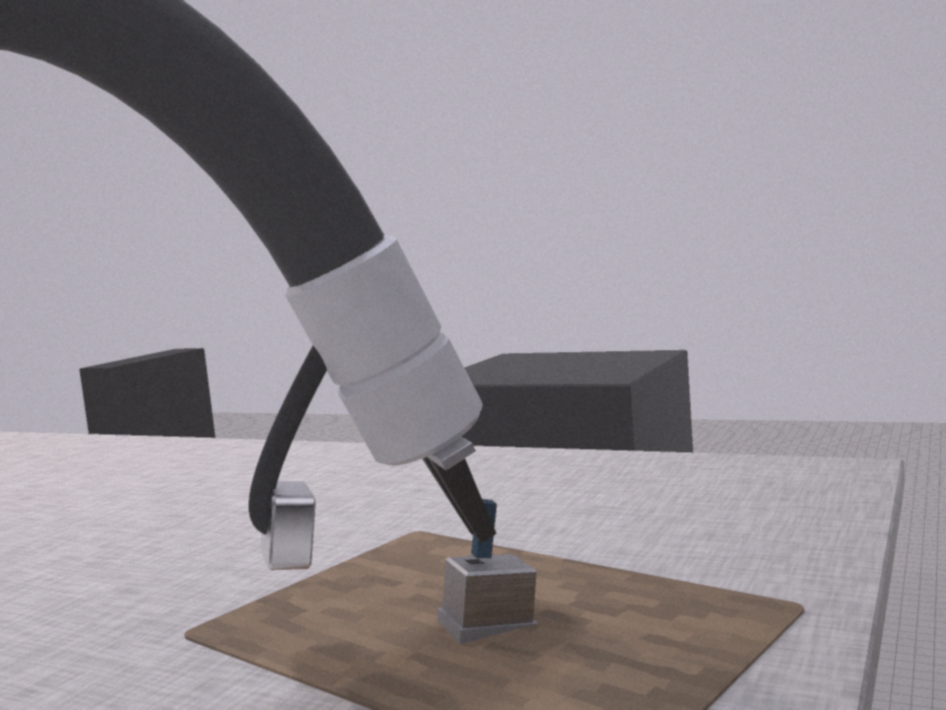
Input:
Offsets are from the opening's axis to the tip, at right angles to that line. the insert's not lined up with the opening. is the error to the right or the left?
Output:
to the right
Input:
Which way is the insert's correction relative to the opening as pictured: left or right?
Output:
Left
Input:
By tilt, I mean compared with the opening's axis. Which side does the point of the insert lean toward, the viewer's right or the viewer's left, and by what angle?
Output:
The viewer's left, 1.9°
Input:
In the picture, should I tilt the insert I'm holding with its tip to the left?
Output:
No
